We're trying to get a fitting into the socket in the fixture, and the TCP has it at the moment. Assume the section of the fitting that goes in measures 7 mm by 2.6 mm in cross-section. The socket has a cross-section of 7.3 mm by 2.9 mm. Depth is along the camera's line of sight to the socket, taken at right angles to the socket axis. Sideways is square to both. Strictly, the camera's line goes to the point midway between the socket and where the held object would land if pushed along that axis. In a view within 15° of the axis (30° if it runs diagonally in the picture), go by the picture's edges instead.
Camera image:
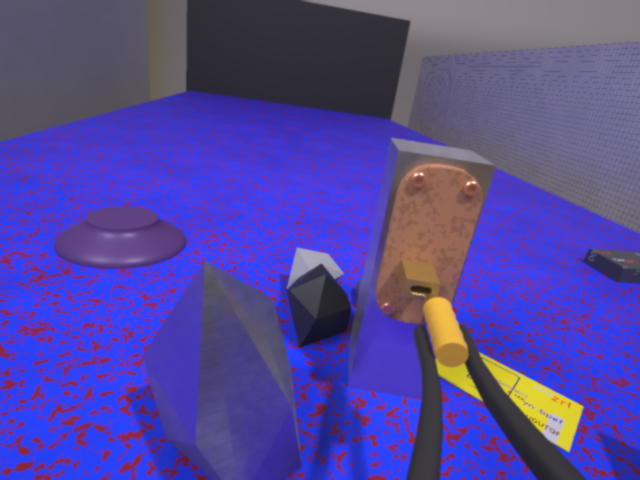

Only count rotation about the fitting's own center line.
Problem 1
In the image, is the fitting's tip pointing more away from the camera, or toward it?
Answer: Away
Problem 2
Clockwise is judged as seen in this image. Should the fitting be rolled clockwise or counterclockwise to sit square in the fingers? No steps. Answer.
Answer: Counterclockwise
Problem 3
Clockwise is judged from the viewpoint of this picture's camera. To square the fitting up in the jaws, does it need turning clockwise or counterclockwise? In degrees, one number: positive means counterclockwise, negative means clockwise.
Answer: 21
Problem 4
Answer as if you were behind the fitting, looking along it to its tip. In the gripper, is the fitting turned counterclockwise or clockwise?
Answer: Clockwise
